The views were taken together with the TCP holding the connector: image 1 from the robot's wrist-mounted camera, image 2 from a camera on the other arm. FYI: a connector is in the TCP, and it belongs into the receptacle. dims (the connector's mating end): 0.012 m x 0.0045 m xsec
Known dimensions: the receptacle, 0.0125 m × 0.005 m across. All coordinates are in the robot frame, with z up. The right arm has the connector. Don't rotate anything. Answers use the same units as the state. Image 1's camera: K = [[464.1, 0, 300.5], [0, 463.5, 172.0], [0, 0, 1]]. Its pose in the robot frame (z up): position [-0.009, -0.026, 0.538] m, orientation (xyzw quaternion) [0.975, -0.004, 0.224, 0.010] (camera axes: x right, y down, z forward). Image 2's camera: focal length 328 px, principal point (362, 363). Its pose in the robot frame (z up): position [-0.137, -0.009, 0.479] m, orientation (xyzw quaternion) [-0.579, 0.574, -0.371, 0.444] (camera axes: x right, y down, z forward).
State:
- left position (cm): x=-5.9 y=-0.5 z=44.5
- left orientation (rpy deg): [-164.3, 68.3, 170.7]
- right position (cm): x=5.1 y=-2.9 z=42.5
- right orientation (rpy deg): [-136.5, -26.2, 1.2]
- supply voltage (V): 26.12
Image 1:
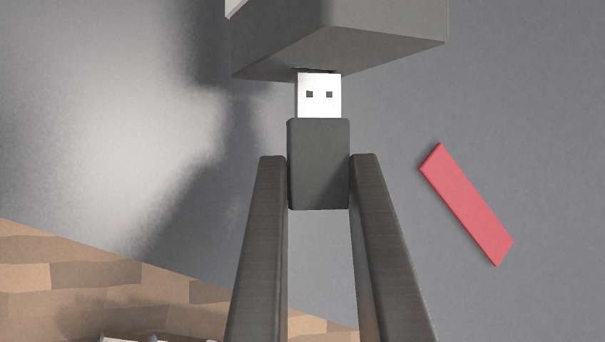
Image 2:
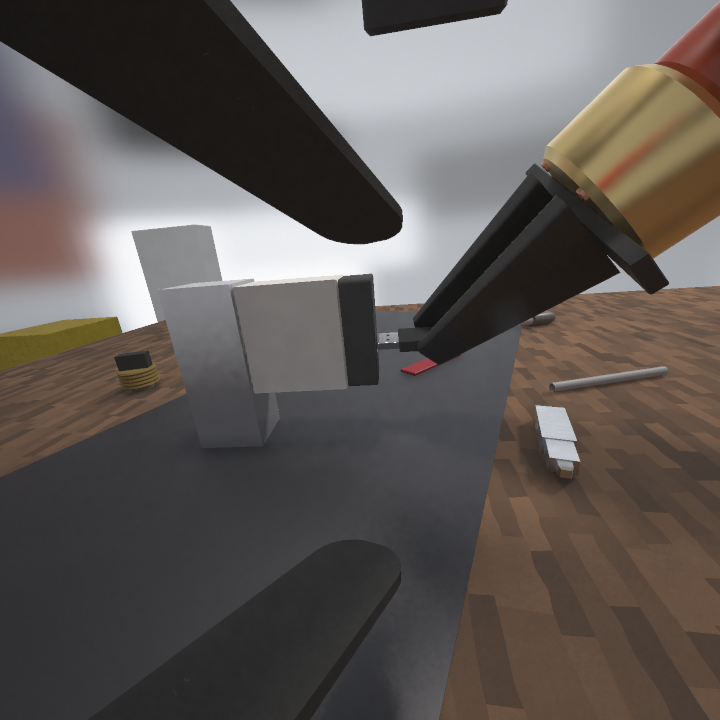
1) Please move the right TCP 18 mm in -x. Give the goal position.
x=3.3 y=-2.9 z=42.5
